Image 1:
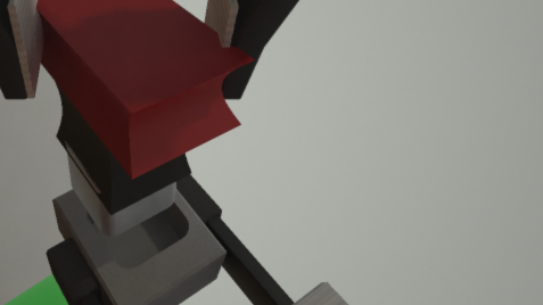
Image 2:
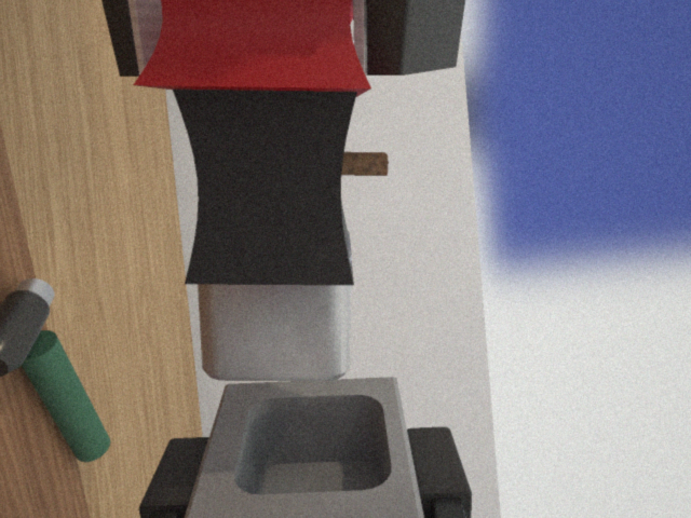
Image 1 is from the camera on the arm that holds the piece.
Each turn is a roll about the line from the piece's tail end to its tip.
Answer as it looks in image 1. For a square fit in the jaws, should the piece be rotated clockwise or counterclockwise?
Clockwise
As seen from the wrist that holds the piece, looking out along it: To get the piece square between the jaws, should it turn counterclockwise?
No
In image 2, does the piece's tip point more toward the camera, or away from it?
Away
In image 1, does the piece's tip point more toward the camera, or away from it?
Away
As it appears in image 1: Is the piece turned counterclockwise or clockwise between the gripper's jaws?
Counterclockwise
